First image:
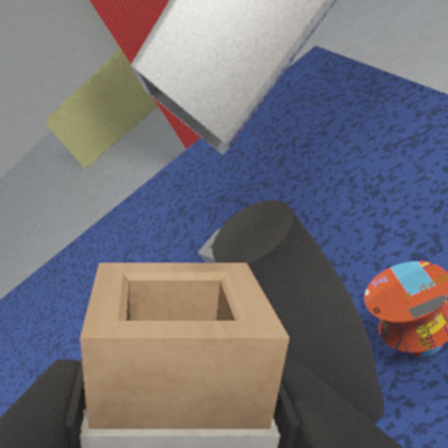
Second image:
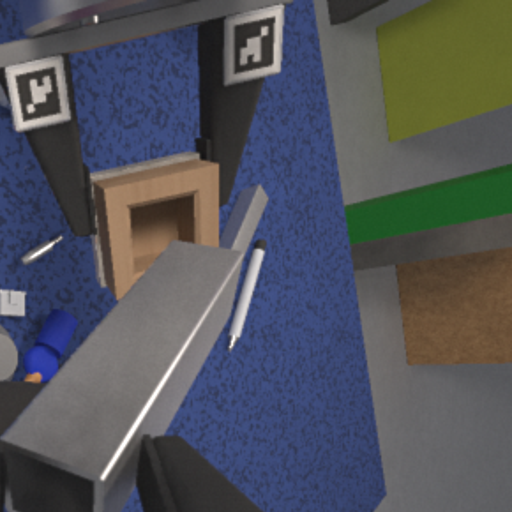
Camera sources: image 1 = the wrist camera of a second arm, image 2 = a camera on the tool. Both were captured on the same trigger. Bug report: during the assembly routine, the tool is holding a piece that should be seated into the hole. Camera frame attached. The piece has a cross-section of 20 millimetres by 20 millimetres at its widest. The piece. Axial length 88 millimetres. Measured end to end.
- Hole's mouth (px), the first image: [177, 294]
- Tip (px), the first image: [182, 115]
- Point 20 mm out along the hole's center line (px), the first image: [182, 194]
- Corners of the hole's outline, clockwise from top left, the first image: [128, 274], [220, 274], [237, 317], [125, 317]
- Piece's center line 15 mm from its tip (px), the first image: [238, 33]
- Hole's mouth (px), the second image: [164, 235]
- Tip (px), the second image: [200, 280]
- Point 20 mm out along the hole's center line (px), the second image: [184, 249]
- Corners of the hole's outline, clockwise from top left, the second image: [130, 209], [195, 194], [197, 261], [136, 274]
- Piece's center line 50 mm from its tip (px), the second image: [132, 377]
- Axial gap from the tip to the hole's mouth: 32.4 mm
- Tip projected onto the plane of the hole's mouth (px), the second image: [166, 253]
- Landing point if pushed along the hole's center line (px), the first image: [175, 283]
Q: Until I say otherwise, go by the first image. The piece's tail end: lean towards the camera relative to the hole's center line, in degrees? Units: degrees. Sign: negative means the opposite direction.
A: -9
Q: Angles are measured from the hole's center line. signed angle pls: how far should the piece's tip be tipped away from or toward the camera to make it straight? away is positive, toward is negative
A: +9°
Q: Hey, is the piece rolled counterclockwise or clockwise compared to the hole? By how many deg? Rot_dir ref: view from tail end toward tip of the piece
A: Clockwise, 11°
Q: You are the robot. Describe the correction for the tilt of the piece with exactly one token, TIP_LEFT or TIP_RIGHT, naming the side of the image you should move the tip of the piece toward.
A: TIP_RIGHT
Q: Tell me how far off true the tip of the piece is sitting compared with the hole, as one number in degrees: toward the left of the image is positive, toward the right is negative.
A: 35°
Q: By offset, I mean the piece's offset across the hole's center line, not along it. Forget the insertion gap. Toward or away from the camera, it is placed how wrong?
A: Too far away from the camera
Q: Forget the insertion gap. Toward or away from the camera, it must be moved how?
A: Toward the camera
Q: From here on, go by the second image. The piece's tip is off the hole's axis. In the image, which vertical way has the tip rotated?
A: Up
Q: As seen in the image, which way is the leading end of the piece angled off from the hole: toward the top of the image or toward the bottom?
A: top
